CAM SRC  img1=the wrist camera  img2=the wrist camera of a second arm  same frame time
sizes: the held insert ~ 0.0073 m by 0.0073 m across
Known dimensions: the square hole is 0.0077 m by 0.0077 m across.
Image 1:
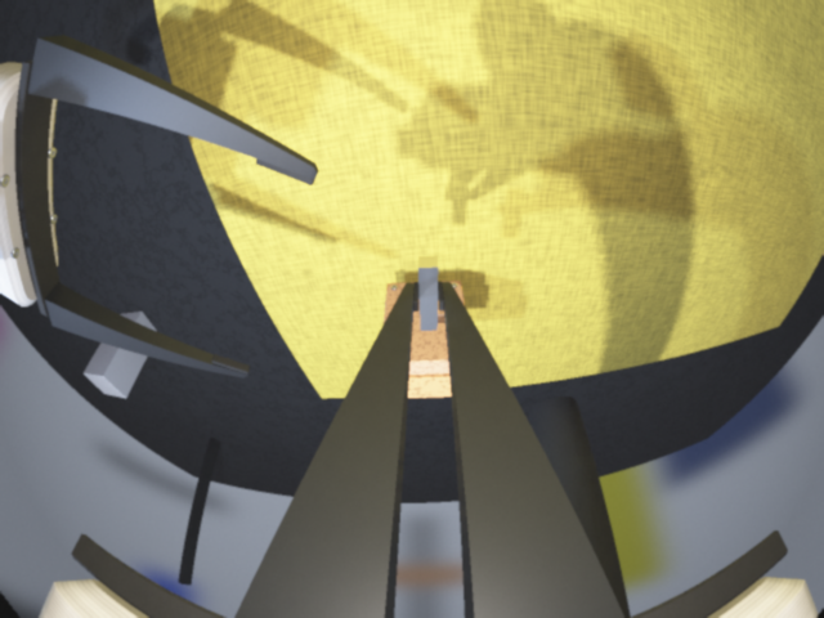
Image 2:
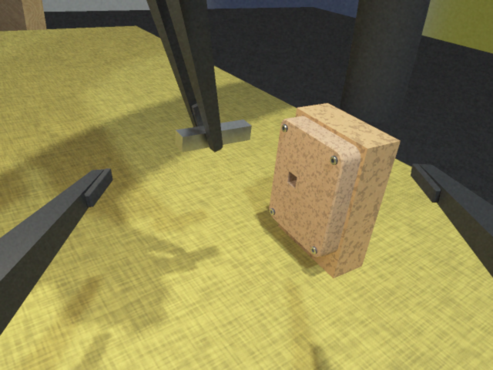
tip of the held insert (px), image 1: [428, 324]
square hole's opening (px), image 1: [438, 318]
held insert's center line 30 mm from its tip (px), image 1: [428, 271]
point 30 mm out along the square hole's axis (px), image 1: [438, 281]
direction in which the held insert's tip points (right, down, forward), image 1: [0.03, 0.74, 0.67]
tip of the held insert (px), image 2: [246, 129]
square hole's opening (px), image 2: [292, 179]
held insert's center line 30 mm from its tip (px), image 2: [188, 139]
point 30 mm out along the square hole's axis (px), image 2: [248, 191]
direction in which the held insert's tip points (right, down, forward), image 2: [0.85, -0.21, 0.49]
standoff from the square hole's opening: 39.4 mm
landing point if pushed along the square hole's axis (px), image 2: [311, 118]
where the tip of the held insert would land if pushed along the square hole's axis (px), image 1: [429, 373]
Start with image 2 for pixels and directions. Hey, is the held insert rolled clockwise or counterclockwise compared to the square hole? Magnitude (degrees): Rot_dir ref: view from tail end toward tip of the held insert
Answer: Unclear from this view: somewhere between 26° clockwise and 2° counterclockwise. A closer look or another angle would help.
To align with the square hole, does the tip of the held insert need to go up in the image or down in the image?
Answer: down
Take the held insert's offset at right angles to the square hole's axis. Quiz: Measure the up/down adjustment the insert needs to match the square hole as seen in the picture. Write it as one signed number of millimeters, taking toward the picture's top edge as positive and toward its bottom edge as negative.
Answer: -30.4 mm
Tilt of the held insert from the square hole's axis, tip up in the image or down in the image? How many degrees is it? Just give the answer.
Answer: 0°
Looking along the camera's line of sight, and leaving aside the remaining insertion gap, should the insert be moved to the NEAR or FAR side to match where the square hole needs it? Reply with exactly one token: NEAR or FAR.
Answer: FAR
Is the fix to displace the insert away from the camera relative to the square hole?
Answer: Yes
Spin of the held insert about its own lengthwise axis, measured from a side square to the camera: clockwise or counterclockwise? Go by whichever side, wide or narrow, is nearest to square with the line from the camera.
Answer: clockwise
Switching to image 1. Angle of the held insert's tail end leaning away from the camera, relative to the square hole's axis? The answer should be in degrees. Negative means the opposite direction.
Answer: 0
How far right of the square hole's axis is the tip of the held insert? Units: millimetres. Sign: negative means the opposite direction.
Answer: -4.8
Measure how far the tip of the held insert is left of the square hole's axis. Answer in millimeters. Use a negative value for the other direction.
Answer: 4.8
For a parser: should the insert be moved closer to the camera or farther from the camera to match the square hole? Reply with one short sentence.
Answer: It should be moved farther from the camera.
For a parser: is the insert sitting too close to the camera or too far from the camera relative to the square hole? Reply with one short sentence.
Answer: It is too close to the camera.
